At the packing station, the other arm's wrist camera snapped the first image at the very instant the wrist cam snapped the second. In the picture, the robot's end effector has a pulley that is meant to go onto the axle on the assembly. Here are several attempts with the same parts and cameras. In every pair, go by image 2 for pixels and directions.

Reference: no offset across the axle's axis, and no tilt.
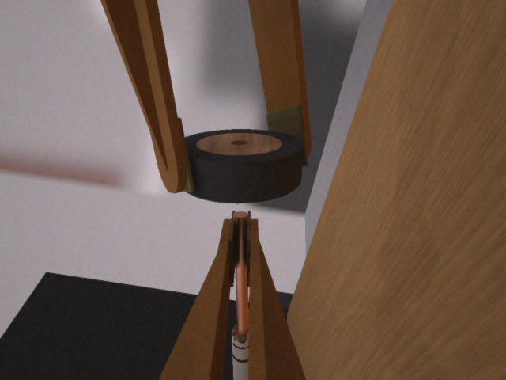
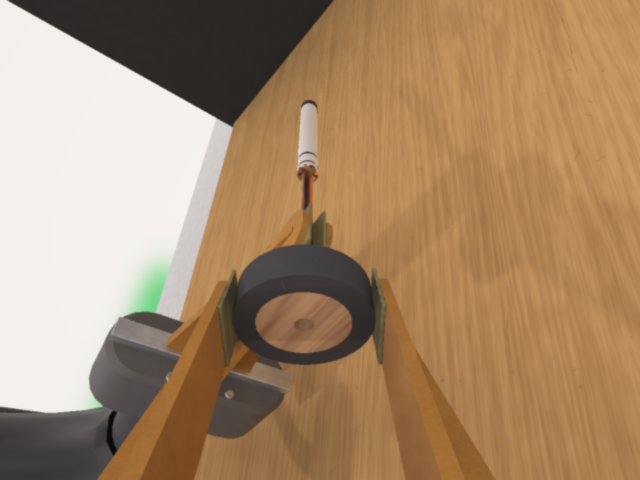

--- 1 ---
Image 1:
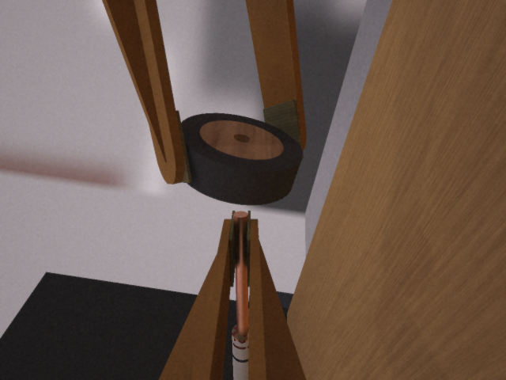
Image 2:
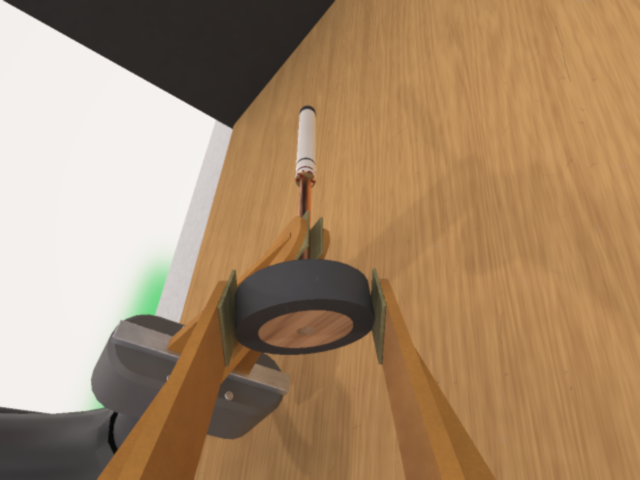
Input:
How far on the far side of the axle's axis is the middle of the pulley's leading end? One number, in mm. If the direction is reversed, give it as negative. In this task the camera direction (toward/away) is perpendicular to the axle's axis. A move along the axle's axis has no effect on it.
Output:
-4.8

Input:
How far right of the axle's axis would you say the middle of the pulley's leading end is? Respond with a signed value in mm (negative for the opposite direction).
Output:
0.2

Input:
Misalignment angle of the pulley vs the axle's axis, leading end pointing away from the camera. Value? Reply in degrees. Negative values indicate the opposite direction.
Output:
-15

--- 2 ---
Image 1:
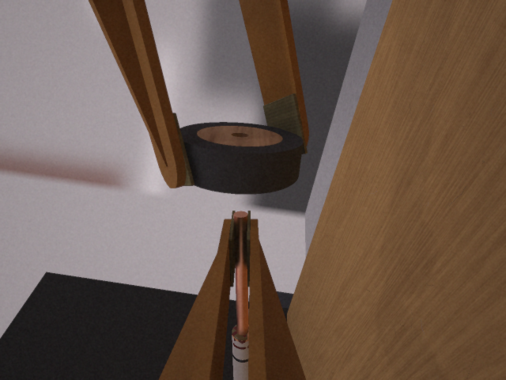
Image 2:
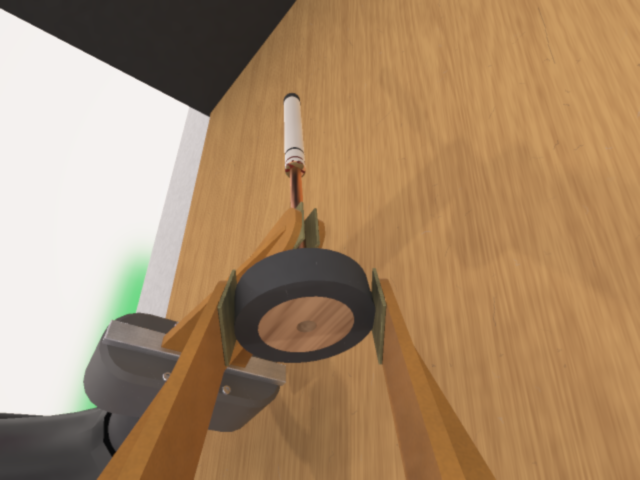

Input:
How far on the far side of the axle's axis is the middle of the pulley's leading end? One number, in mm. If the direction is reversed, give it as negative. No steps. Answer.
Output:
-2.0

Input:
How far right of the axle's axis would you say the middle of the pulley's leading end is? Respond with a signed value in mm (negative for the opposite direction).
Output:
0.3

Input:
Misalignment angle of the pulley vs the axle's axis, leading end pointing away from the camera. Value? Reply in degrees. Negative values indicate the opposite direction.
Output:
-2

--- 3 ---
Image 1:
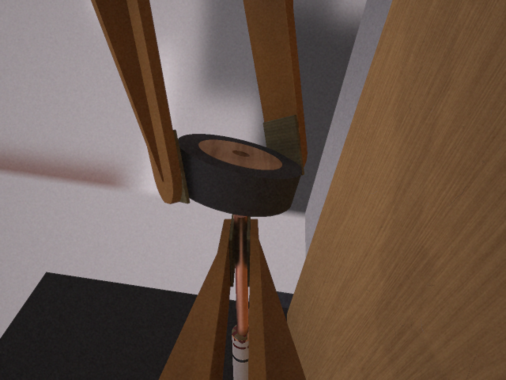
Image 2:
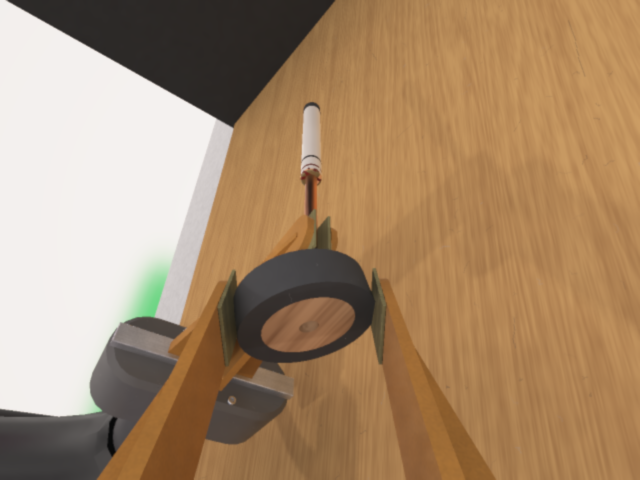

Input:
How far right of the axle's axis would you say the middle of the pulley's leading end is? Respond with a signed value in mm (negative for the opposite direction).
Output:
-3.5

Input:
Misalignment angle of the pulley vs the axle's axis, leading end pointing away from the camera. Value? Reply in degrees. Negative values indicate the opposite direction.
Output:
-6

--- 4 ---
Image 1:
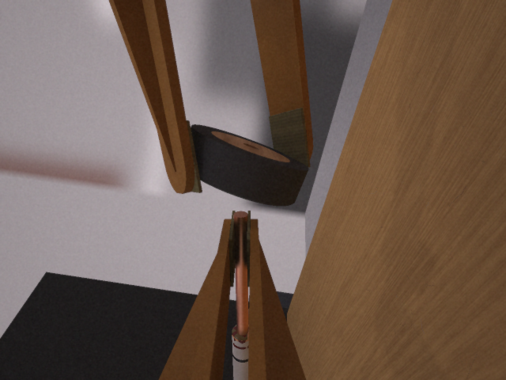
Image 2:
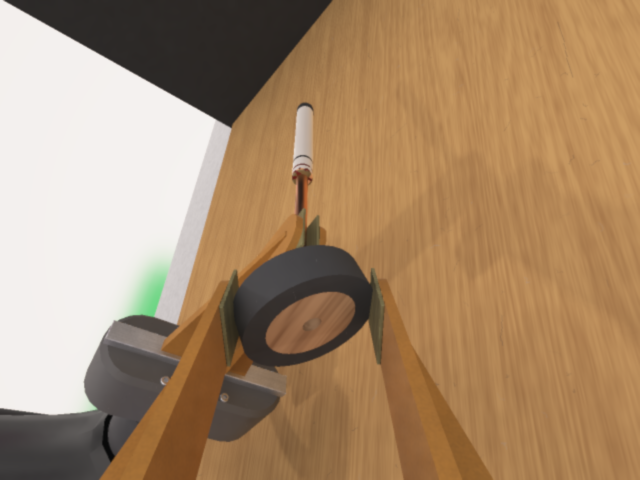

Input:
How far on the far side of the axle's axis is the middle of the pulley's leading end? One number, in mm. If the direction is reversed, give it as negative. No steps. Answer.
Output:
-1.3

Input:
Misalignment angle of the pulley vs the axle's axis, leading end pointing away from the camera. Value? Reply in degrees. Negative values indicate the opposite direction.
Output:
-3

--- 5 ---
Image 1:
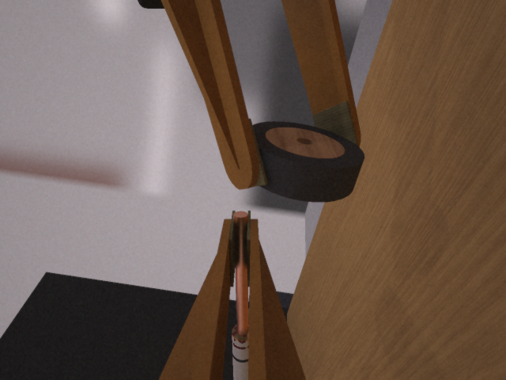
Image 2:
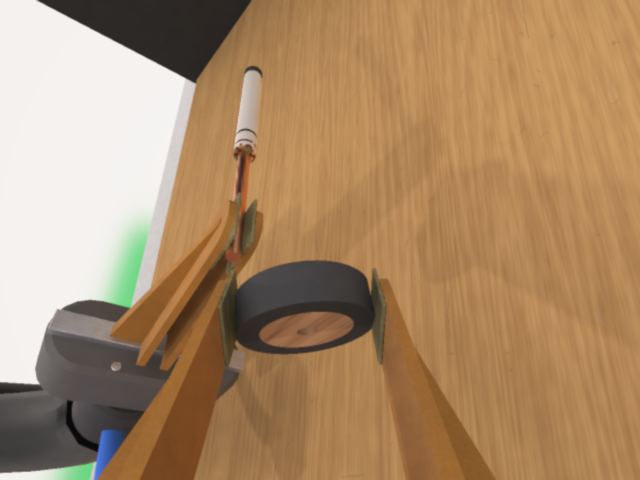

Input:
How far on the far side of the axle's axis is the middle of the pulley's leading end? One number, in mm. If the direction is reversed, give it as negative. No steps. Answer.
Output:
1.7

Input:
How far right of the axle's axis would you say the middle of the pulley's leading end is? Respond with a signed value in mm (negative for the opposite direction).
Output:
26.2

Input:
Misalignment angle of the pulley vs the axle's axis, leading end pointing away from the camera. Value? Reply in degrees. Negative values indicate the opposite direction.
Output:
-10
